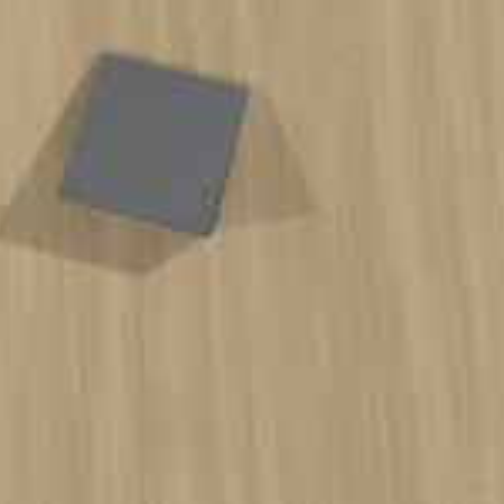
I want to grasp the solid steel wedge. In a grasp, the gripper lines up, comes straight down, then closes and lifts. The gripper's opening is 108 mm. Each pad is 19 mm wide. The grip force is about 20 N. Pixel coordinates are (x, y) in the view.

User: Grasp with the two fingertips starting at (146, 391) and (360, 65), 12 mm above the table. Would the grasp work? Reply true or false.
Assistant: false
